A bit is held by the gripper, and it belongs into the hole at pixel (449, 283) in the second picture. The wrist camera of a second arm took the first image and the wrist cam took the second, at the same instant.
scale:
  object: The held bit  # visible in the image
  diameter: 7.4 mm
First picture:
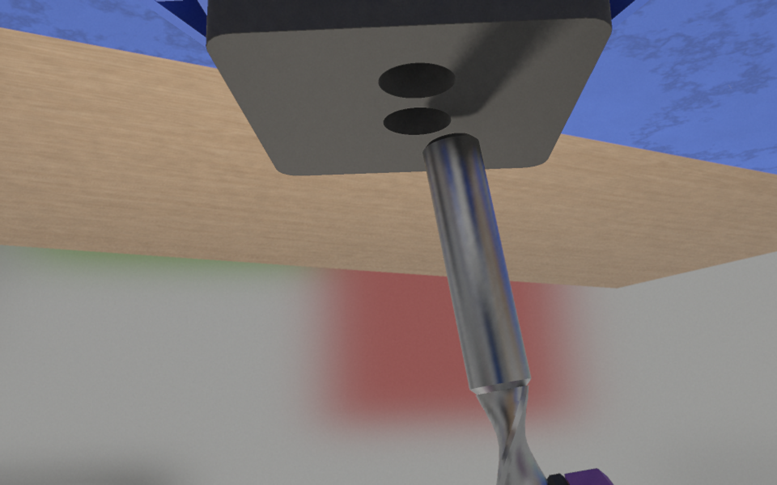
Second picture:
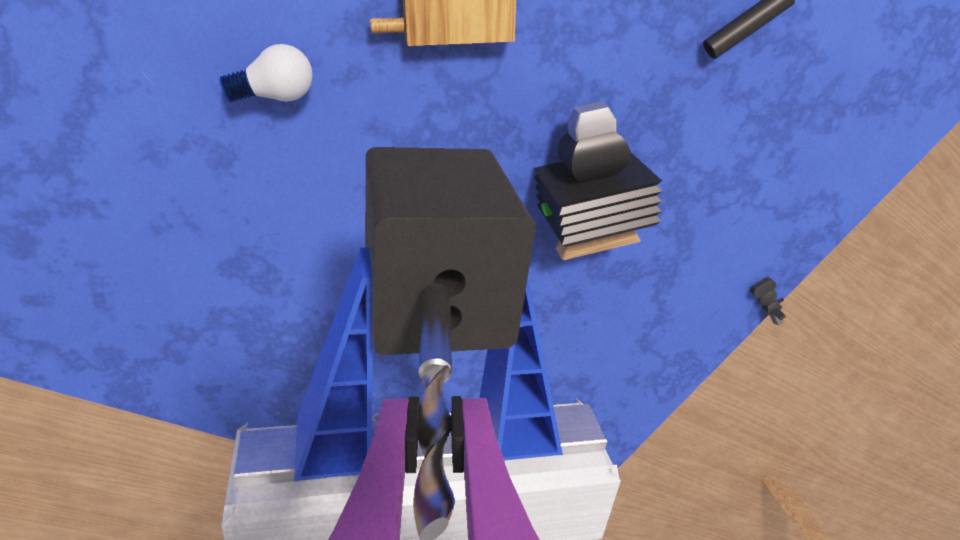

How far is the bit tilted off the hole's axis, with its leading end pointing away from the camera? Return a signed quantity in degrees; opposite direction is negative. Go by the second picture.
3
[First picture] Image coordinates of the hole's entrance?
x=417, y=121
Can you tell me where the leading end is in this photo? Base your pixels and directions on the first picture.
x=449, y=142
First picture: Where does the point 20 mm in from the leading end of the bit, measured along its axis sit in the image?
x=481, y=293
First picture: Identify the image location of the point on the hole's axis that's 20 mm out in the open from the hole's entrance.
x=422, y=270
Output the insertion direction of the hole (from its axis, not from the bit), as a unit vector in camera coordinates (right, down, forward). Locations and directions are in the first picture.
[-0.02, -0.97, 0.24]
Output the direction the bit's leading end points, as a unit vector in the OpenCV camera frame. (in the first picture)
[-0.17, -0.96, 0.24]
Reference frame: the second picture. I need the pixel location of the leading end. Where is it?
x=436, y=293
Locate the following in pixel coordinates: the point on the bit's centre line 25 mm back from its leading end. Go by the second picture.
x=435, y=354
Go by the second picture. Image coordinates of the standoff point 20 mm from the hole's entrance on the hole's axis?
x=462, y=328
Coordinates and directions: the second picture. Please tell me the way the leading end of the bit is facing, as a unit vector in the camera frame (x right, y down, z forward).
[-0.06, -0.52, 0.85]
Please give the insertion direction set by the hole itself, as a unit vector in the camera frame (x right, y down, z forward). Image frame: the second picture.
[-0.20, -0.53, 0.83]
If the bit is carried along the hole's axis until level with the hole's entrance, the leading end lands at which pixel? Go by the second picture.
x=434, y=286
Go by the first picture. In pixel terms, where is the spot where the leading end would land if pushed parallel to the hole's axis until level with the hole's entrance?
x=448, y=118
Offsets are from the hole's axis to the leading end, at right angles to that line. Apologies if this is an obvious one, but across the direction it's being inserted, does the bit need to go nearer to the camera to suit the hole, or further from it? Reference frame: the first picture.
further
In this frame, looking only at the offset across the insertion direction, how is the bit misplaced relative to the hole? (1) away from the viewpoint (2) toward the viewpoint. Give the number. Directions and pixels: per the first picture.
2
